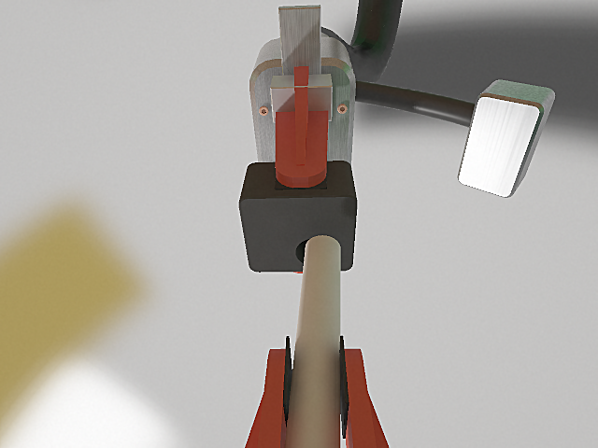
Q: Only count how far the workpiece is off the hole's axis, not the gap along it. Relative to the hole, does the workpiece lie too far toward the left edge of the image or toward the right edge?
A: It lies too far toward the right edge.
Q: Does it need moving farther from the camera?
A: Yes.
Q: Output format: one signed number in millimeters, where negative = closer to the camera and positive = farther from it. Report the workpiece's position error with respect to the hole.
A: -9.9
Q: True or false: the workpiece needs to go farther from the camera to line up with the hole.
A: True
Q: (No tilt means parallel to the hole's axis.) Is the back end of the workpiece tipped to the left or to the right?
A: left
